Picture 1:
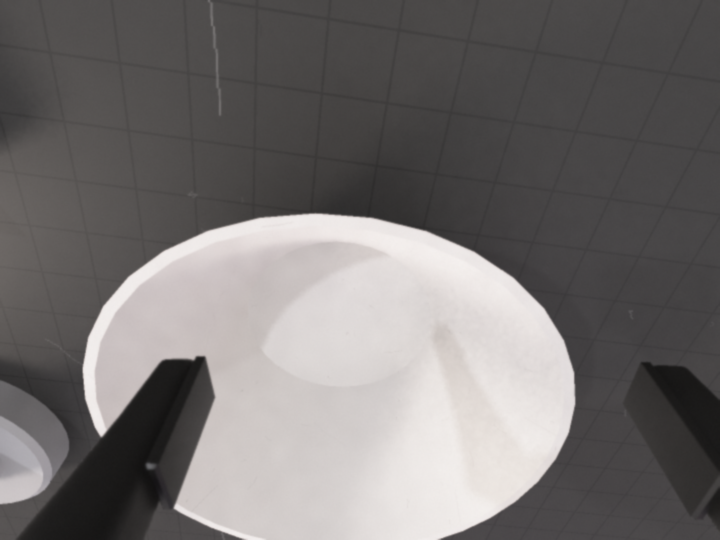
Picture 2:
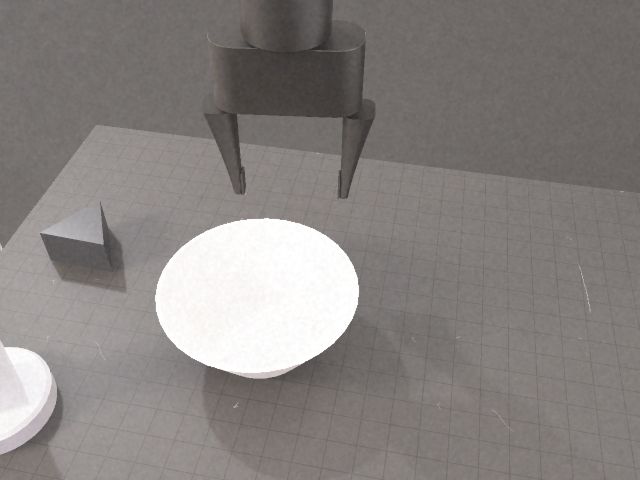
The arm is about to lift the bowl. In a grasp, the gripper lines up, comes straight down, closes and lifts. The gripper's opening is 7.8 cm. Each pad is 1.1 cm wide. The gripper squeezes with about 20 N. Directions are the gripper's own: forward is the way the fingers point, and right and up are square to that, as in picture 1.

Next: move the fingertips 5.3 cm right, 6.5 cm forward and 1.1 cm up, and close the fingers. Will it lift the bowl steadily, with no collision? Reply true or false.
false

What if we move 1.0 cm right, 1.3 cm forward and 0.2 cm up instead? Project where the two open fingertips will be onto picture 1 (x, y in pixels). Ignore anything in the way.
(277, 326) and (652, 331)

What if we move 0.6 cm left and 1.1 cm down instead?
(192, 414) and (583, 420)

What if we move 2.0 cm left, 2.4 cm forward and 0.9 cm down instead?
(165, 331) and (487, 335)

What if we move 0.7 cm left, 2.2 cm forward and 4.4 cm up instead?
(167, 105) and (609, 108)

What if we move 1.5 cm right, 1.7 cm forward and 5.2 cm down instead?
(315, 467) and (597, 471)

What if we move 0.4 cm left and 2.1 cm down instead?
(210, 448) and (579, 454)
